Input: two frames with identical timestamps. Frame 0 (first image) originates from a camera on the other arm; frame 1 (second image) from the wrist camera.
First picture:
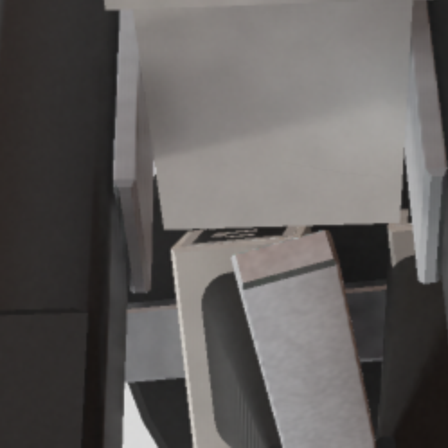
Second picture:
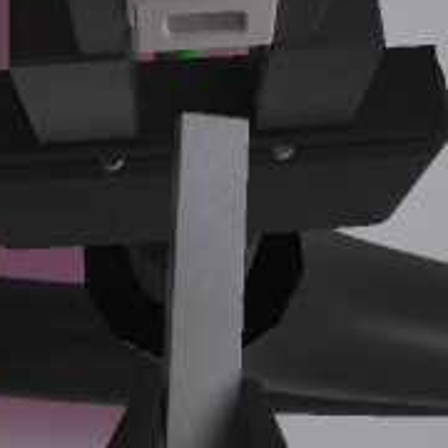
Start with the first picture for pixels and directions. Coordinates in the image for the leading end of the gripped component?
(284, 256)
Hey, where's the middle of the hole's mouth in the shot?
(279, 156)
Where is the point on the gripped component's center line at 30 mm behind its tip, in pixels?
(328, 442)
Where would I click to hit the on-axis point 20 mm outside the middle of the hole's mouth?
(284, 279)
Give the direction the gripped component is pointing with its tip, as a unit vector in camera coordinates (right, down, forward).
[-0.18, -0.71, -0.68]
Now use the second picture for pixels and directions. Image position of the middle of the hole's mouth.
(205, 24)
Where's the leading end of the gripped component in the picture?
(212, 118)
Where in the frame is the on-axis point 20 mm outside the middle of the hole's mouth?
(218, 168)
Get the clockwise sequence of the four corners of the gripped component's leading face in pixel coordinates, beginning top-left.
(183, 111), (245, 118), (239, 125), (179, 118)
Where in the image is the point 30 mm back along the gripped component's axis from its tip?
(202, 360)
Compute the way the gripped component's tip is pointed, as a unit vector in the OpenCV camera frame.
[0.03, -0.95, 0.31]
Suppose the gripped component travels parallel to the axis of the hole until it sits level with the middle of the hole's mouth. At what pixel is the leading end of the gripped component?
(205, 32)
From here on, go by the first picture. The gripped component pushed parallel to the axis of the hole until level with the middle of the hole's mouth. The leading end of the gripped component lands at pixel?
(280, 177)
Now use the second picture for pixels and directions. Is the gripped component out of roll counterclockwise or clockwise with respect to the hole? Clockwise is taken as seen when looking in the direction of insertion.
clockwise
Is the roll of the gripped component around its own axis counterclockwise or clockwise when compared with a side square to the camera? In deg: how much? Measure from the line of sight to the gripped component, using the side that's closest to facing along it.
clockwise, 11.8°
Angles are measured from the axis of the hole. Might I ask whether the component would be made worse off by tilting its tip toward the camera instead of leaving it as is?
Yes
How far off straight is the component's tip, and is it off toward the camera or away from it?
6.4°, toward the camera
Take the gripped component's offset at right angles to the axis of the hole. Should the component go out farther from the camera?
No
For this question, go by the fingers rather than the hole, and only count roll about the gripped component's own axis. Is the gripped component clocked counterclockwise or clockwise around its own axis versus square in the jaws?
clockwise
